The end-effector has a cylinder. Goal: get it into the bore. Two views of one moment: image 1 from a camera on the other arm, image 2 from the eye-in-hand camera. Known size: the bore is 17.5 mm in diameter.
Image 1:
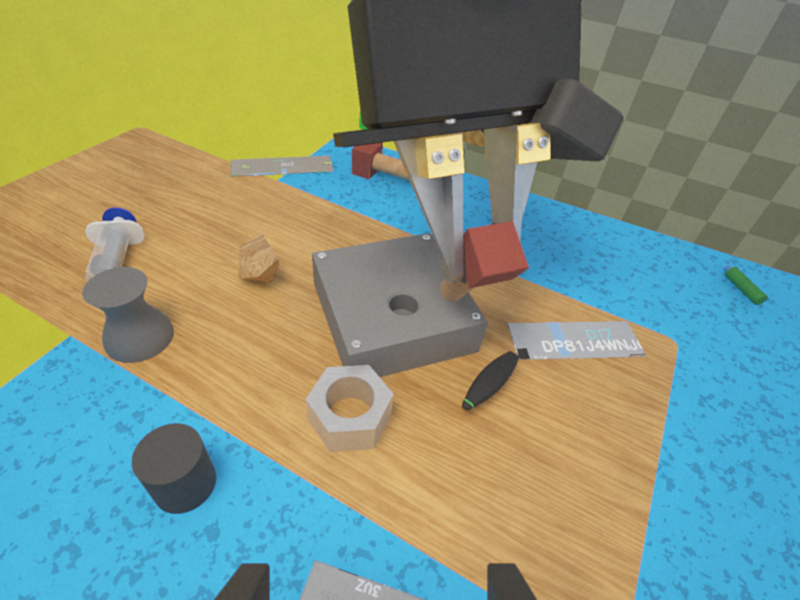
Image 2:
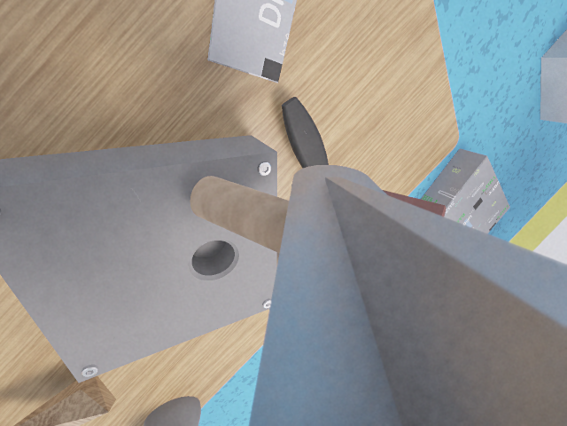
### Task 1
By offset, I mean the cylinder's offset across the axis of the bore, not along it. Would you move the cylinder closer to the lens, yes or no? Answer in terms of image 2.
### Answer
No
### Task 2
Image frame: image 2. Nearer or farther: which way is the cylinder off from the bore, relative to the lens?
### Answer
Nearer
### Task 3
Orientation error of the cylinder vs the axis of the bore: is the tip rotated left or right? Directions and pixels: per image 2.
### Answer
Left
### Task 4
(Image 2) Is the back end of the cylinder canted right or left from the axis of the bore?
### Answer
Right
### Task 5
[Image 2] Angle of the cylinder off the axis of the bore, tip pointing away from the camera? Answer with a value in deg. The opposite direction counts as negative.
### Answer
-7
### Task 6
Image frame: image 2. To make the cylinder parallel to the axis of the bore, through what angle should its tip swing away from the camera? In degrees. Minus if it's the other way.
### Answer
+7
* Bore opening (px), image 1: [404, 303]
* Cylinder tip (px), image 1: [451, 289]
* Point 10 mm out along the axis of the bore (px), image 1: [405, 291]
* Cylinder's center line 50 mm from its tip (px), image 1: [485, 260]
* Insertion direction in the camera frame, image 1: [-0.08, 0.70, 0.71]
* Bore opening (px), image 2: [214, 260]
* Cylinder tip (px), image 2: [208, 197]
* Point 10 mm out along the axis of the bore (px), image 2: [221, 276]
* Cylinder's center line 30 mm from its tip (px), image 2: [281, 225]
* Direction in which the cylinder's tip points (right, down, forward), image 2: [-0.83, -0.29, 0.48]
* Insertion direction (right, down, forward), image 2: [-0.44, -0.46, 0.77]
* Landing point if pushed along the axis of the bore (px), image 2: [206, 192]
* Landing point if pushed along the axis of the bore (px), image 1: [451, 294]
